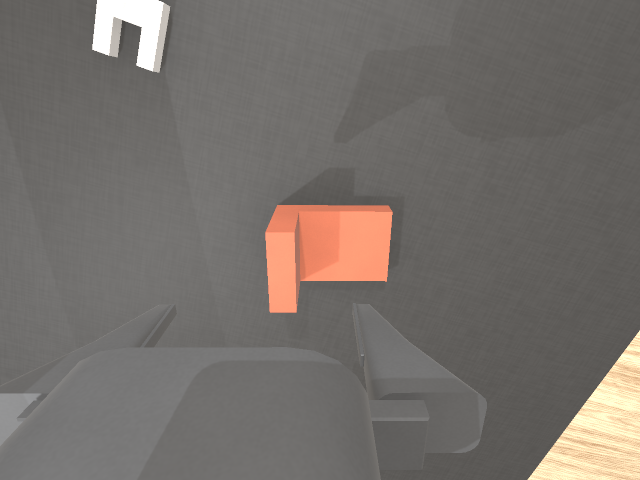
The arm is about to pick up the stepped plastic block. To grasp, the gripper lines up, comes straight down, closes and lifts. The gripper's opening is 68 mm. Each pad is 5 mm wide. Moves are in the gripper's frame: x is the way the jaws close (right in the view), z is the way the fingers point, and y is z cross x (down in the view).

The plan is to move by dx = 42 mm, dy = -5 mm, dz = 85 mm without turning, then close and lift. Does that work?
No.
